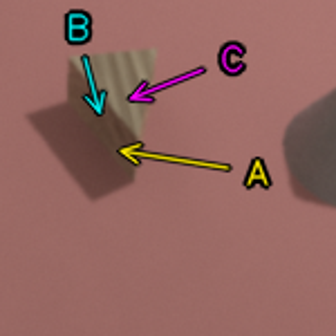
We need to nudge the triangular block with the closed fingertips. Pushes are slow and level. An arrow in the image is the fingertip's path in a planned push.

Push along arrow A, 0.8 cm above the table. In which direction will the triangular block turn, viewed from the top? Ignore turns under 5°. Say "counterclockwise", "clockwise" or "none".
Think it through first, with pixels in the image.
The push goes from [228, 168] to [121, 151].
In the image, it goes mostly left.
The center of mass is at [119, 102]. Projected to the push's height, it's at [118, 110].
The push's line passes below the center of mass.
Pushing left, below the center of mass, turns it clockwise.
Answer: clockwise
